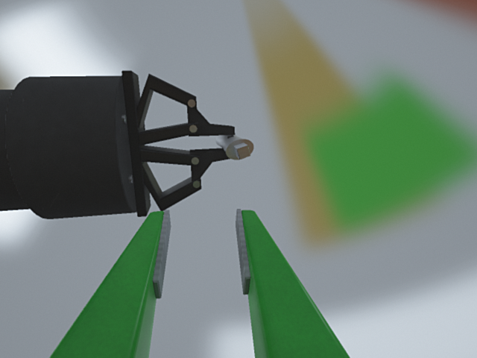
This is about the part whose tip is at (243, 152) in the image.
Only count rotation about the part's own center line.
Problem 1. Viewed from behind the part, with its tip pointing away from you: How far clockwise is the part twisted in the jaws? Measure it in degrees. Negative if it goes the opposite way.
+16

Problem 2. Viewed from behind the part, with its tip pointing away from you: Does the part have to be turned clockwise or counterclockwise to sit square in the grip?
Counterclockwise

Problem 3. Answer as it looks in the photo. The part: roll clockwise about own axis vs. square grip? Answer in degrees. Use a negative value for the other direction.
-16
